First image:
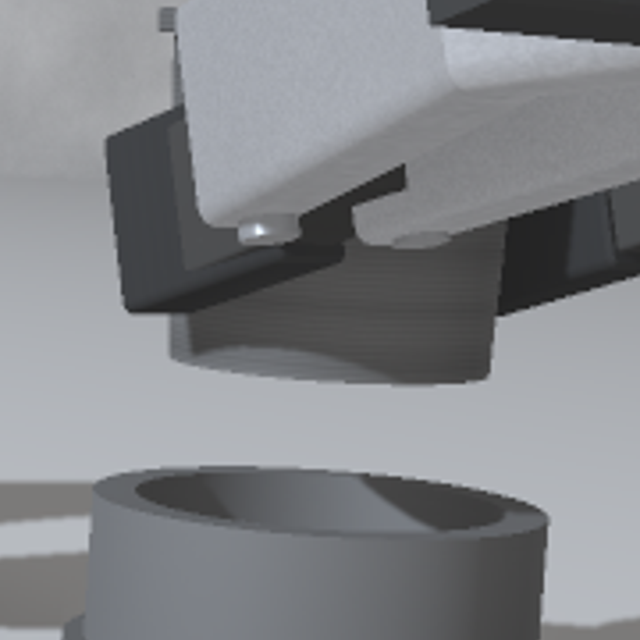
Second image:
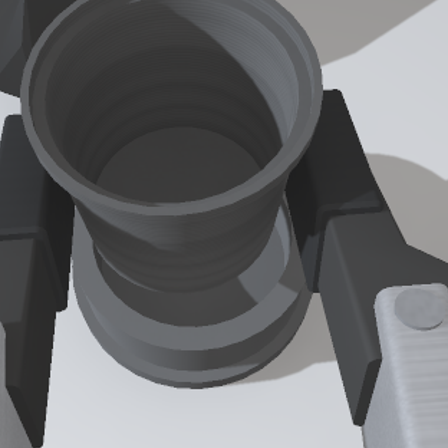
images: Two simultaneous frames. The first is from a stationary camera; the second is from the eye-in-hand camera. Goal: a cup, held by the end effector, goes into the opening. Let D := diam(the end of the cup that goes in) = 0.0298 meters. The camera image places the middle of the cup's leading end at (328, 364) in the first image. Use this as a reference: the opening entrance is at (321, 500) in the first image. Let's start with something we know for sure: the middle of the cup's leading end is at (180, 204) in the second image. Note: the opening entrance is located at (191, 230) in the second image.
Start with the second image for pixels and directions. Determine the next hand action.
It's lined up and straight, so guide it straight in.
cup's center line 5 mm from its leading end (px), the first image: (332, 311)
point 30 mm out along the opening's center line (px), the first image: (344, 181)
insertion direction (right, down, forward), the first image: [-0.07, 0.99, 0.09]
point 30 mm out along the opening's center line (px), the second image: (186, 136)
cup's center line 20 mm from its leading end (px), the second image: (174, 134)
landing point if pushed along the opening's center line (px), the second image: (183, 238)
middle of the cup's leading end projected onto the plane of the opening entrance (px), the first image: (319, 503)
